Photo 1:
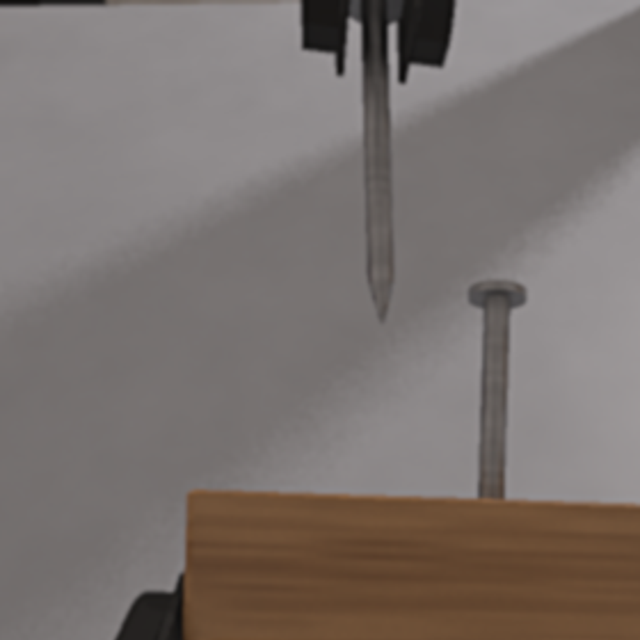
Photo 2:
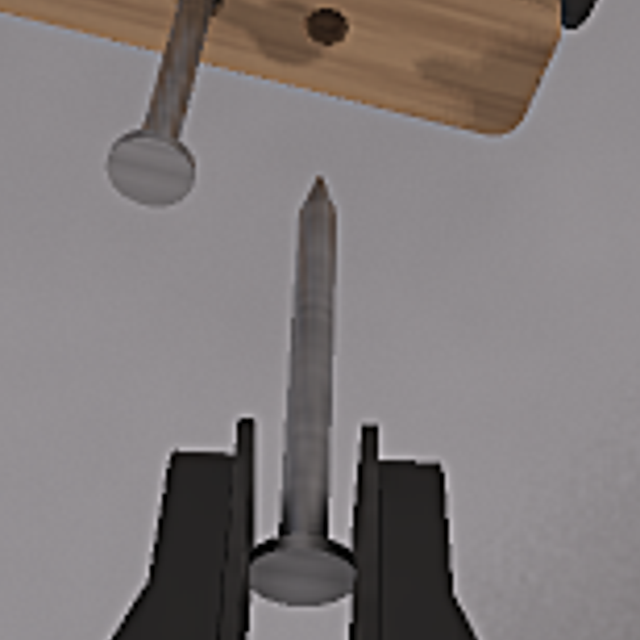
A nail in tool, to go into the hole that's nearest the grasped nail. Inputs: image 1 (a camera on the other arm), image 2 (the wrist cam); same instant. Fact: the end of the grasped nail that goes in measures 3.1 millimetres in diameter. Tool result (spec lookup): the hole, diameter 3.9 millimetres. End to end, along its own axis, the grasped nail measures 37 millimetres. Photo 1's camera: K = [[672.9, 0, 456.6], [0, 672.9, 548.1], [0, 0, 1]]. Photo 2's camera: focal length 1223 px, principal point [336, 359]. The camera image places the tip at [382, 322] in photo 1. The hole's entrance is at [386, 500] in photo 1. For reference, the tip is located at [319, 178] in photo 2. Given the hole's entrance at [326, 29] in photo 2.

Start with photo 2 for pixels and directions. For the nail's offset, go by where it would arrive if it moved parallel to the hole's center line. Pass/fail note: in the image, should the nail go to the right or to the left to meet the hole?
To the left
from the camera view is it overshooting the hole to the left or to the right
to the right
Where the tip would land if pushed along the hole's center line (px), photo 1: [377, 499]
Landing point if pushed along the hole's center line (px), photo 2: [338, 32]
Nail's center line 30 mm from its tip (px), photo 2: [305, 482]
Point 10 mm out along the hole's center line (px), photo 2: [317, 96]
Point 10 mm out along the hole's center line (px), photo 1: [389, 413]
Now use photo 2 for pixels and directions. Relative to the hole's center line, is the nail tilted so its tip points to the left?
Yes
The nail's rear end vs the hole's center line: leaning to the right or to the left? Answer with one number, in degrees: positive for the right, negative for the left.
3
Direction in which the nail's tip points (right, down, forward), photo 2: [0.02, -0.76, 0.66]
